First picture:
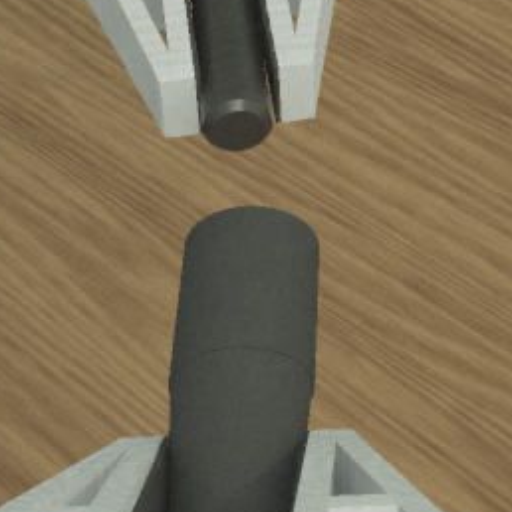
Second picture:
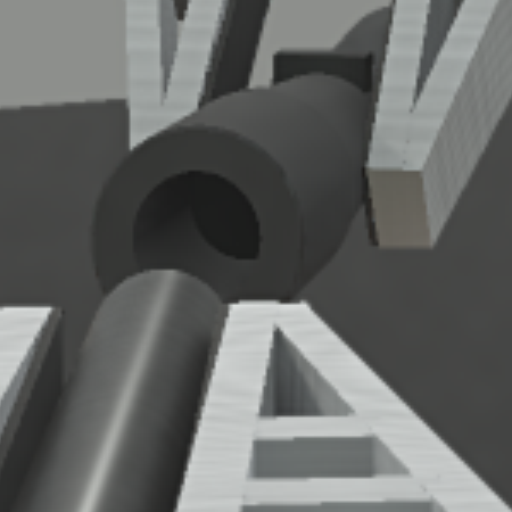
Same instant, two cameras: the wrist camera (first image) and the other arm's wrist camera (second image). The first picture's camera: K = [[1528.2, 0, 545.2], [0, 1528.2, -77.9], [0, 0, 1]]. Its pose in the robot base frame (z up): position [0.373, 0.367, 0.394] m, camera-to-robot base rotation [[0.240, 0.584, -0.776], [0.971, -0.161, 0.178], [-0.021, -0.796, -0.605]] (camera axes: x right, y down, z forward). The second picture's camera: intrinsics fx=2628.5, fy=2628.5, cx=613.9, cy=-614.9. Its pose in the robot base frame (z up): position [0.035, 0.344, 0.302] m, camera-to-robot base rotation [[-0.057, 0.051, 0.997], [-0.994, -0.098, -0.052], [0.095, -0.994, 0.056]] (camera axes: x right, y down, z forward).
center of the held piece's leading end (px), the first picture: (252, 246)
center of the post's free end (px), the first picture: (238, 131)
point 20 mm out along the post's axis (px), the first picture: (251, 237)
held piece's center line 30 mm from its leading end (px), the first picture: (235, 466)
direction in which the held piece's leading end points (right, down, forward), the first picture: [-0.08, -0.65, 0.76]
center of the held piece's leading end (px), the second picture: (196, 238)
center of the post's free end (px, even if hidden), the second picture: (163, 335)
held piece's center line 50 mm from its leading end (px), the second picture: (329, 136)
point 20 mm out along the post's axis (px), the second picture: (194, 246)
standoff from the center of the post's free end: 21.7 mm
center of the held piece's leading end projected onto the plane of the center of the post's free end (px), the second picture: (162, 333)
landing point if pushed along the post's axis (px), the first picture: (238, 130)
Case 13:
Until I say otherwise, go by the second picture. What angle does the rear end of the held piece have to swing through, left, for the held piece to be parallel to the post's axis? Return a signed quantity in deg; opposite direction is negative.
+10.1
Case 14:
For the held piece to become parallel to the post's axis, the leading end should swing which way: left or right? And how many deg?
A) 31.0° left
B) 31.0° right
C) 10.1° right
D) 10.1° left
C
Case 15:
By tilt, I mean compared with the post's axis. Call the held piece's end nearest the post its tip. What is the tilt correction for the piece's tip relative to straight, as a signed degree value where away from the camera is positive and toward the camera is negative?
+2.6°
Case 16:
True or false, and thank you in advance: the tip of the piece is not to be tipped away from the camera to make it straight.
False
